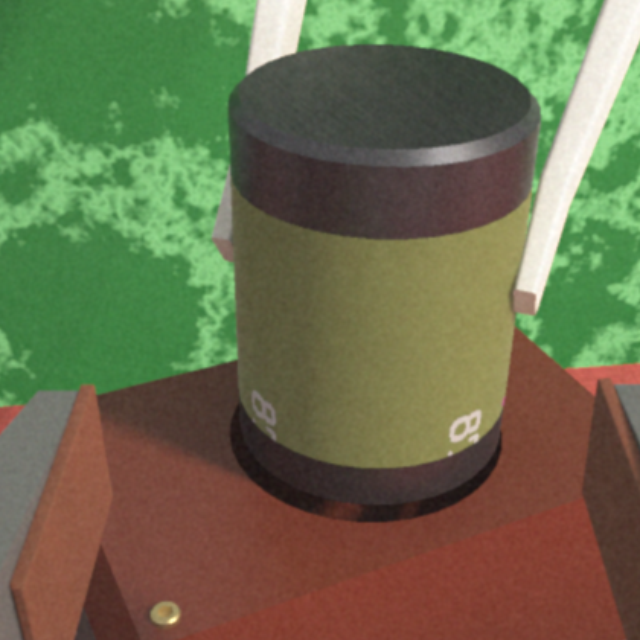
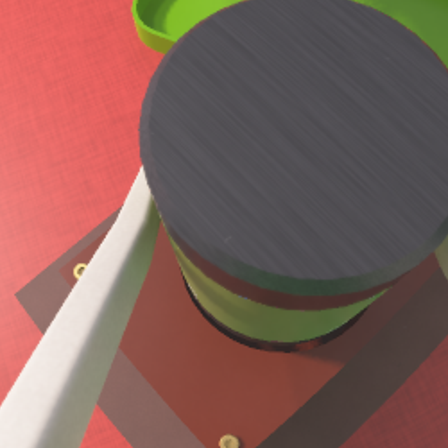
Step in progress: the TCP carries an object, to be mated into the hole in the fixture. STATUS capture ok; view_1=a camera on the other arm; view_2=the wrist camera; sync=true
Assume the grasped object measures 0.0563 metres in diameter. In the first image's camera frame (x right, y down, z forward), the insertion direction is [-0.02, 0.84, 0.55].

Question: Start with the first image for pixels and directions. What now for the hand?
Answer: It's lined up and straight, so slide it straight in.
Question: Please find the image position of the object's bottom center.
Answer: x=369, y=423
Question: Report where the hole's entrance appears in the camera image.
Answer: x=365, y=427
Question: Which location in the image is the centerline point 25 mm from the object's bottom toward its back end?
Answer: x=373, y=327
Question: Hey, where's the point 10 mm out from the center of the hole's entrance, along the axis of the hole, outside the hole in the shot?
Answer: x=367, y=391
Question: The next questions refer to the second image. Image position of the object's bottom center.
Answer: x=280, y=247
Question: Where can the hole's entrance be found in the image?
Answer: x=282, y=248
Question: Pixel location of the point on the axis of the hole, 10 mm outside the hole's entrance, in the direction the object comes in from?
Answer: x=285, y=238
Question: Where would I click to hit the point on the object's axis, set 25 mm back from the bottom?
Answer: x=287, y=219
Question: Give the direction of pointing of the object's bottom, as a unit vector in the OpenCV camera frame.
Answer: [0.04, 0.39, 0.92]
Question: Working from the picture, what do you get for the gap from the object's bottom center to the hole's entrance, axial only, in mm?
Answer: 1.4
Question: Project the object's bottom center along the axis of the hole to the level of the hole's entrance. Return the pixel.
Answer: x=279, y=248
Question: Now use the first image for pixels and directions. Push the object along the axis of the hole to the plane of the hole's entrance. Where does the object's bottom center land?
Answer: x=369, y=428
